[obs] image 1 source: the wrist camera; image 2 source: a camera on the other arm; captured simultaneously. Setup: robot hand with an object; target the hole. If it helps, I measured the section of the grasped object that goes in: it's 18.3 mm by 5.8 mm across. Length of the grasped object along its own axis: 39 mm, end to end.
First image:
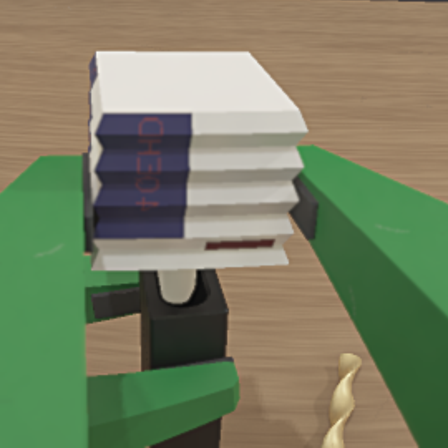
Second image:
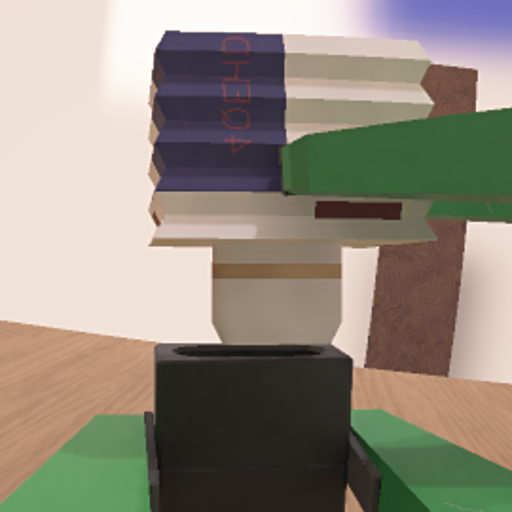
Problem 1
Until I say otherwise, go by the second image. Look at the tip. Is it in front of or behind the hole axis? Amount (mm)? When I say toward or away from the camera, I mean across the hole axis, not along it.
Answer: 1.3 mm in front
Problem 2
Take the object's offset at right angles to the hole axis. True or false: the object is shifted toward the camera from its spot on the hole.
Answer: True
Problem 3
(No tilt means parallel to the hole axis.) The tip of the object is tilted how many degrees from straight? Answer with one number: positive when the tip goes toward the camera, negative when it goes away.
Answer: +4°
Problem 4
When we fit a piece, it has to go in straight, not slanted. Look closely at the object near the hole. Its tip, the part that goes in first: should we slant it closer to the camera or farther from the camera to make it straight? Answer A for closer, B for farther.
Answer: B
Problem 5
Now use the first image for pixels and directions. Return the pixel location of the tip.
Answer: (172, 279)
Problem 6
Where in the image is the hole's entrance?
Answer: (180, 274)
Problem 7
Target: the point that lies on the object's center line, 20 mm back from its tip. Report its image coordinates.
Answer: (180, 183)
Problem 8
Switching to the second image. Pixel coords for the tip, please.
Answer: (277, 343)
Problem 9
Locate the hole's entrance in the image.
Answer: (250, 350)
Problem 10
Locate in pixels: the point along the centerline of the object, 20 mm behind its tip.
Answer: (277, 198)
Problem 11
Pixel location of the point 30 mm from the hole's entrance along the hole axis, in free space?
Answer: (251, 135)
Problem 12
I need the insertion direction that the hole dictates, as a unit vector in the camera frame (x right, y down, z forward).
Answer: [0.00, 1.00, 0.05]
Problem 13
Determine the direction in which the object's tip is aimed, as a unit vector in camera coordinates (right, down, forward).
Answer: [0.00, 1.00, -0.03]
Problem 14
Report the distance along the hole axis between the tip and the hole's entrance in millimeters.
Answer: 1.3 mm
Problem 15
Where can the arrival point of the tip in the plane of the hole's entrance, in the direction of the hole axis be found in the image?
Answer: (276, 352)
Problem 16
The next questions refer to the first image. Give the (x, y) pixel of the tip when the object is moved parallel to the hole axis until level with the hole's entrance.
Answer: (172, 285)
